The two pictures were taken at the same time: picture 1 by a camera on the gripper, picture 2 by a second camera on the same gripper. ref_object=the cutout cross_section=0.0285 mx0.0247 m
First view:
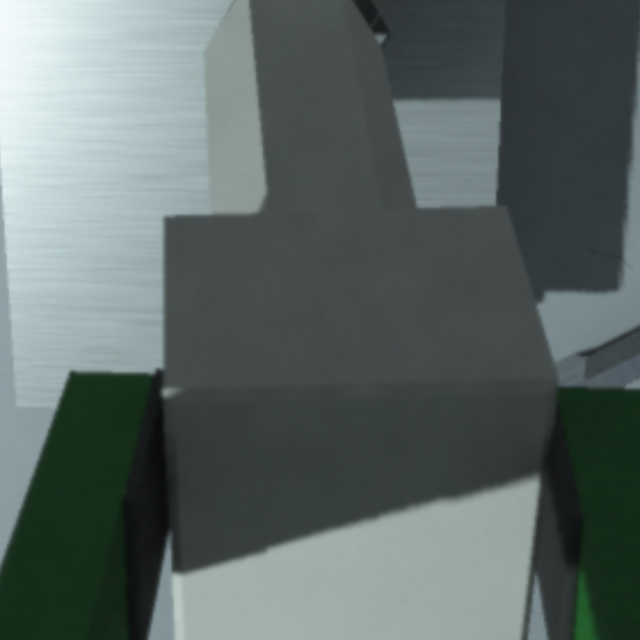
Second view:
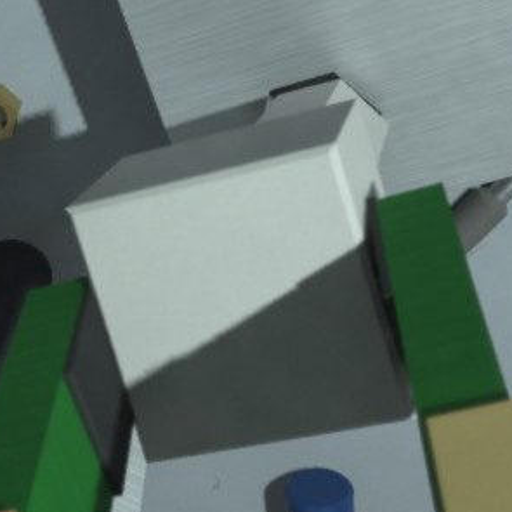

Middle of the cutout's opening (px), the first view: (302, 35)
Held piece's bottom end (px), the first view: (292, 48)
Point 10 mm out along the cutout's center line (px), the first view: (300, 53)
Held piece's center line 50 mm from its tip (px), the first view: (316, 229)
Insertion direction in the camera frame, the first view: [0.12, -0.37, 0.92]
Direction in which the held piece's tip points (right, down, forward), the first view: [0.01, -0.55, 0.83]
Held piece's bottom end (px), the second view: (325, 140)
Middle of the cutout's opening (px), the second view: (318, 131)
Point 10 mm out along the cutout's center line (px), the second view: (319, 149)
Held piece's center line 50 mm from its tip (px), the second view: (292, 203)
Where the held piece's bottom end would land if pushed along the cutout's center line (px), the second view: (323, 128)
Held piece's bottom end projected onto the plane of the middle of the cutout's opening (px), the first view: (293, 36)
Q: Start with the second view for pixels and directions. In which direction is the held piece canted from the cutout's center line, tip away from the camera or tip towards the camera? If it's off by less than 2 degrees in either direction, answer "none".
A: Away
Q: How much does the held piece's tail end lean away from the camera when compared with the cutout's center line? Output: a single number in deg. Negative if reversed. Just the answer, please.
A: -11
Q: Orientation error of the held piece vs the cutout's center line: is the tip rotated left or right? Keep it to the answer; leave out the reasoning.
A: Right
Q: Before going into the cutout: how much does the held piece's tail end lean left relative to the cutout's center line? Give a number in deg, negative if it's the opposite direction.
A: +8
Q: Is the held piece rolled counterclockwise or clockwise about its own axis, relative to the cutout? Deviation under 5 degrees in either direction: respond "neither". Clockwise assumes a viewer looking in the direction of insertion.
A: neither
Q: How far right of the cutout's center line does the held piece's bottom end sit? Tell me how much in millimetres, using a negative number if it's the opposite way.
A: +1.3
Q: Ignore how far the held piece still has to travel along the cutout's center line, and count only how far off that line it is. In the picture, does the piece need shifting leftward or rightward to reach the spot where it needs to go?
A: It needs shifting leftward.
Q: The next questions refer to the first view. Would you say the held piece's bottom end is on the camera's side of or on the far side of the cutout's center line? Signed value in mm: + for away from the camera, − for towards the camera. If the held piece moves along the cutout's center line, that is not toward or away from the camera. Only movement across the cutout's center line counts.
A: +0.4
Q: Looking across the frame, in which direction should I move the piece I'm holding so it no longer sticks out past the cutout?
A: To the right.
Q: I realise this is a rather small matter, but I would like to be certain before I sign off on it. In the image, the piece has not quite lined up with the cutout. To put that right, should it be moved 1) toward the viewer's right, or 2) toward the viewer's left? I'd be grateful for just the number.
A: 1
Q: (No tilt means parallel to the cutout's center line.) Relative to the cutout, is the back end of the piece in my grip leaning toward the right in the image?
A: Yes
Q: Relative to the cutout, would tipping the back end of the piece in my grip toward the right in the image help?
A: No
